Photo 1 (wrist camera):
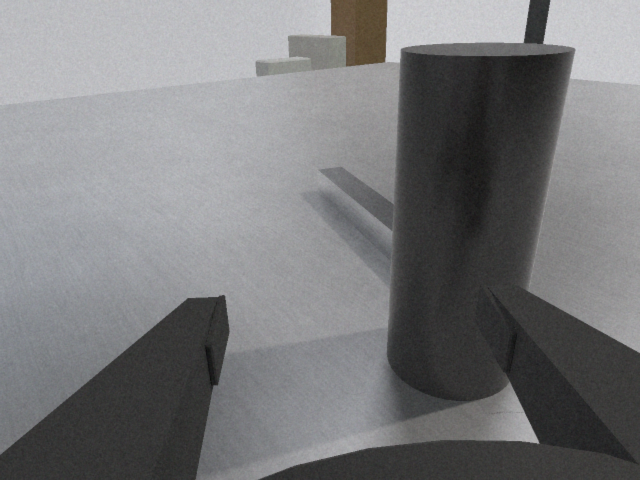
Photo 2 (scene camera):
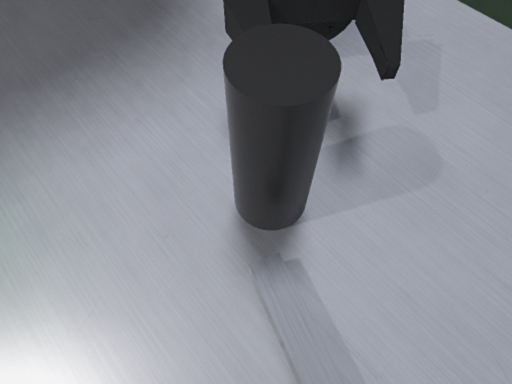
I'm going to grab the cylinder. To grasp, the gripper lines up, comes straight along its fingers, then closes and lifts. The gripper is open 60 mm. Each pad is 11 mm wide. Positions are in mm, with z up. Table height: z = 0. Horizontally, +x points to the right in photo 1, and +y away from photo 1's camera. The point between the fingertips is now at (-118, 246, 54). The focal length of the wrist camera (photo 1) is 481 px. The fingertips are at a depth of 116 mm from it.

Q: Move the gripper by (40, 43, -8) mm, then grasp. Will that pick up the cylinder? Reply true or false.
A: true

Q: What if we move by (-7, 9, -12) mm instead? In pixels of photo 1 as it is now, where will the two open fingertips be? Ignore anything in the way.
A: (213, 330) and (436, 321)
